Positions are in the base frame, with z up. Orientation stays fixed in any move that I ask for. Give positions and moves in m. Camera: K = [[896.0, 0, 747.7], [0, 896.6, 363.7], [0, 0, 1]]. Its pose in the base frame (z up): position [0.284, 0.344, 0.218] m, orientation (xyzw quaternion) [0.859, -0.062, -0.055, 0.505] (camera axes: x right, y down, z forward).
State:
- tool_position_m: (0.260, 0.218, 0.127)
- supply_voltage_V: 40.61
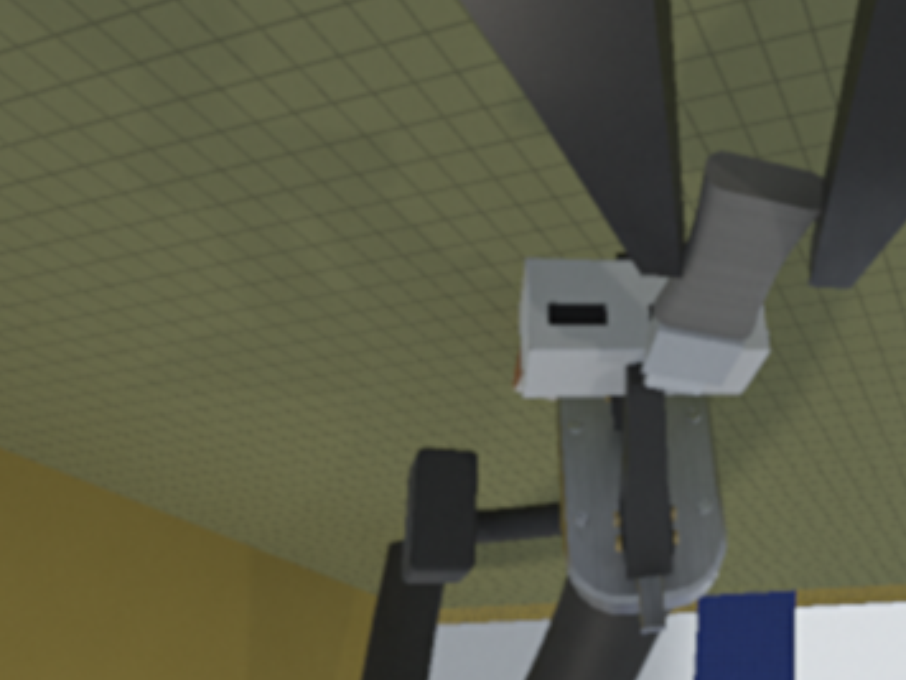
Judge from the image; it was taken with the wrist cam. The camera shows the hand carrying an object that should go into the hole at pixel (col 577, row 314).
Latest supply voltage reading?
40.61 V

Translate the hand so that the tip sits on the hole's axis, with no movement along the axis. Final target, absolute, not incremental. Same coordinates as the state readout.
(0.240, 0.228, 0.112)

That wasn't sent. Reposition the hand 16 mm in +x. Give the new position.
(0.276, 0.218, 0.127)
